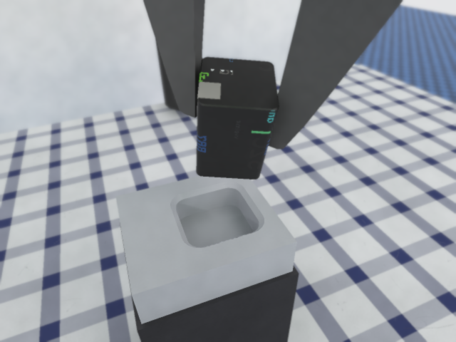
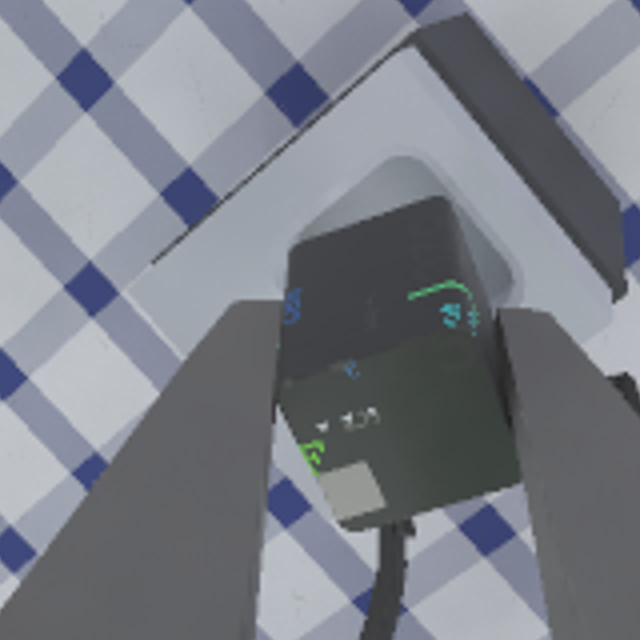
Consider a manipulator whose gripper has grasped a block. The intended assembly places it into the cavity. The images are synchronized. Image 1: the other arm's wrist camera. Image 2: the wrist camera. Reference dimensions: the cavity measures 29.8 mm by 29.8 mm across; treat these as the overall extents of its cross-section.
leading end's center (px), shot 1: [228, 153]
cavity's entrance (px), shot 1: [215, 211]
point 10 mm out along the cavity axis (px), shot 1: [214, 192]
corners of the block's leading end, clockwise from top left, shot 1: [199, 130], [257, 133], [260, 180], [195, 176]
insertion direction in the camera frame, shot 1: [0.04, 0.81, 0.59]
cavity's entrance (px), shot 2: [394, 274]
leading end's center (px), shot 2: [394, 289]
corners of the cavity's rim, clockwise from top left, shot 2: [267, 258], [405, 142], [527, 291], [384, 397]
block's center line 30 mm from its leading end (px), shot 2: [402, 419]
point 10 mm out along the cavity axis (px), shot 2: [383, 291]
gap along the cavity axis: 26.0 mm
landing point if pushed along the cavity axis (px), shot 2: [422, 245]
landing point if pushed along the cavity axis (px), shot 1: [229, 205]
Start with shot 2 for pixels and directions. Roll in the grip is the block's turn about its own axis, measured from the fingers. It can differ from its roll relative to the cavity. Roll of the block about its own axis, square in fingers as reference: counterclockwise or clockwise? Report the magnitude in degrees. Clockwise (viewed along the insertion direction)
counterclockwise, 23°
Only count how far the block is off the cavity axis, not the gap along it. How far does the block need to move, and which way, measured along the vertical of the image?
5.0 mm toward the bottom
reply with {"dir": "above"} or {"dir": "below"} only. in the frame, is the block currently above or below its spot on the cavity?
{"dir": "above"}
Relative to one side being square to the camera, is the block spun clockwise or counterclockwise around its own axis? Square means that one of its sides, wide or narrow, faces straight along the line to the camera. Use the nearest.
counterclockwise
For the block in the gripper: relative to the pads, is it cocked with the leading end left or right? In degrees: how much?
0°
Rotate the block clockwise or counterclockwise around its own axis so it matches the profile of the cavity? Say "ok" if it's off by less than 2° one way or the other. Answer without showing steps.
counterclockwise
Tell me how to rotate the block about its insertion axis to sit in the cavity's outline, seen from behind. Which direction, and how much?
Counterclockwise, 21 degrees
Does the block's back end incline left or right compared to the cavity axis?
right
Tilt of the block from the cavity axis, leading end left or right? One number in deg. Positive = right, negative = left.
-12
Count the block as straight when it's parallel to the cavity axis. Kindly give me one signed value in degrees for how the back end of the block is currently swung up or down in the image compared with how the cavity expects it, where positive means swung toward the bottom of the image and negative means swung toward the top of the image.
+13°
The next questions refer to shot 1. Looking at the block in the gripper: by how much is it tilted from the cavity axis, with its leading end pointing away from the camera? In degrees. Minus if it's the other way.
+17
